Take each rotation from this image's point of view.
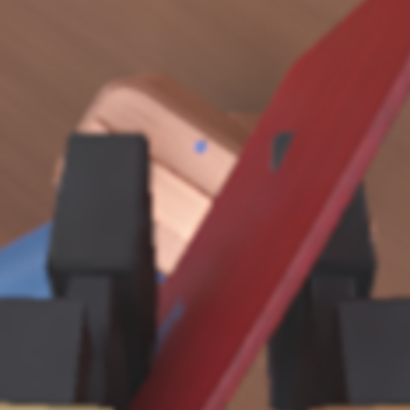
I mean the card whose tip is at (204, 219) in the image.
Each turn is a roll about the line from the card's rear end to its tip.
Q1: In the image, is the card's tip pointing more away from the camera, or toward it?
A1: Away
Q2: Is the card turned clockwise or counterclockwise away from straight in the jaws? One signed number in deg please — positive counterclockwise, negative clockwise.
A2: -31
